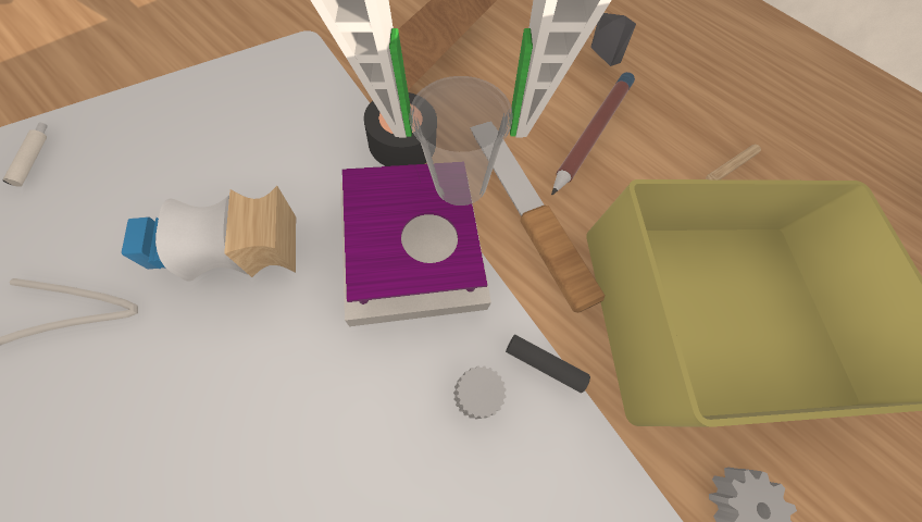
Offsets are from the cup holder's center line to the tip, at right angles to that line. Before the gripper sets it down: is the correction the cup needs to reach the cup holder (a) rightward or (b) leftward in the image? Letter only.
b
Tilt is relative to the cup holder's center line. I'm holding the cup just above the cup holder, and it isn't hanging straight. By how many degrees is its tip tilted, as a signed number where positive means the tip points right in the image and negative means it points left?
6°
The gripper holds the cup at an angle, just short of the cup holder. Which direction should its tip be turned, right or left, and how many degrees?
Left, 6 degrees
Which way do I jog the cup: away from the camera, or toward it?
toward
